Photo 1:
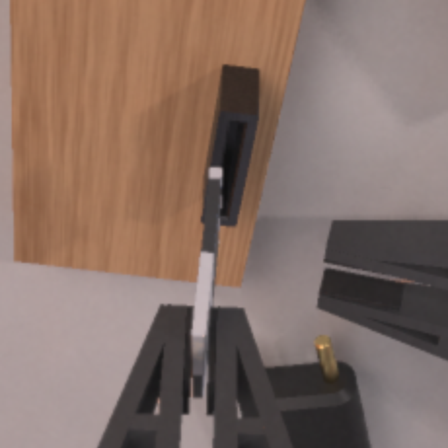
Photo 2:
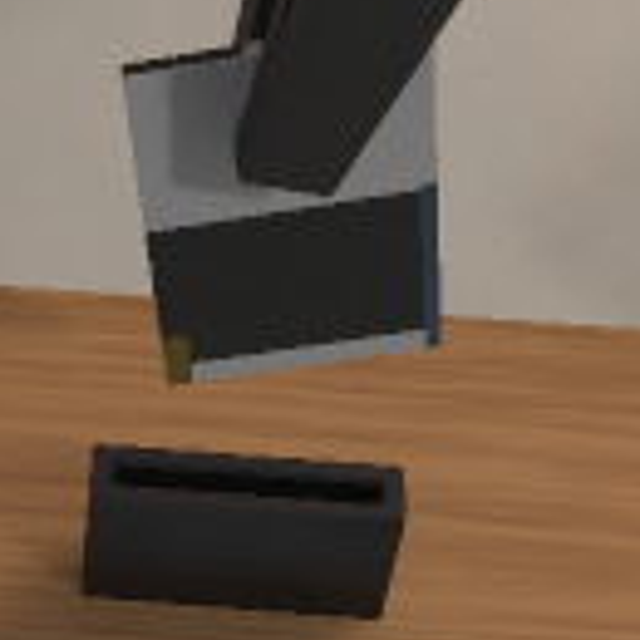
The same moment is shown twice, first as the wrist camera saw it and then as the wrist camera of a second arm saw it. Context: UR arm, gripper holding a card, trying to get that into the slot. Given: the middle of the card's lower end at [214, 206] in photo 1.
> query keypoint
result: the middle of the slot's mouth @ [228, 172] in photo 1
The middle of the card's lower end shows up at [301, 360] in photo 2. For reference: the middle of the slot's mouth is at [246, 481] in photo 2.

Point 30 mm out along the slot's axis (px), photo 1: [222, 292]
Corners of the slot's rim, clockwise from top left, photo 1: [230, 122], [245, 123], [226, 218], [213, 216]
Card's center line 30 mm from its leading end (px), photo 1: [199, 357]
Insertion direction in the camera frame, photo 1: [0.04, -0.73, 0.68]
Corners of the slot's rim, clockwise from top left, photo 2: [115, 461], [379, 481], [380, 501], [114, 481]
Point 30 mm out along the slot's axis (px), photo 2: [290, 220]
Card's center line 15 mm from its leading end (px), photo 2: [289, 223]
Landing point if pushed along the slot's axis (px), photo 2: [282, 465]
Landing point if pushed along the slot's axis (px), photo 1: [217, 157]
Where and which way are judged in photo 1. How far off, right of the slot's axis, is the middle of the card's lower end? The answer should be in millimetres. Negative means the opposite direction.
-2.2
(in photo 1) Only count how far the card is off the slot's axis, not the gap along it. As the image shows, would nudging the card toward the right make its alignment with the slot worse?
No
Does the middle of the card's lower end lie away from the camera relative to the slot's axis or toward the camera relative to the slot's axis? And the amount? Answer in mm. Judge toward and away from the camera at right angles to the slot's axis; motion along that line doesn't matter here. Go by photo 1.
Toward, 3.5 mm
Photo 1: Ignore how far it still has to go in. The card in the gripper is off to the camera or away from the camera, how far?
To the camera, 3.5 mm.
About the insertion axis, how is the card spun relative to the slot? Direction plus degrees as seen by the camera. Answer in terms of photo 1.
CCW 6°
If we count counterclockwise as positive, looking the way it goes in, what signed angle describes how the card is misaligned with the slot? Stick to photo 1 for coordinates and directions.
6°
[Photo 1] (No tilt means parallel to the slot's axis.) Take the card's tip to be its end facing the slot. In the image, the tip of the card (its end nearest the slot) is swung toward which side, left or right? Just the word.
right
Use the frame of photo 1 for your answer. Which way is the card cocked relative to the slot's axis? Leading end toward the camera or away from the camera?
Toward
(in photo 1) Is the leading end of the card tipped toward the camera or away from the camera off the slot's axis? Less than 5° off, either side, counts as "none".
Toward
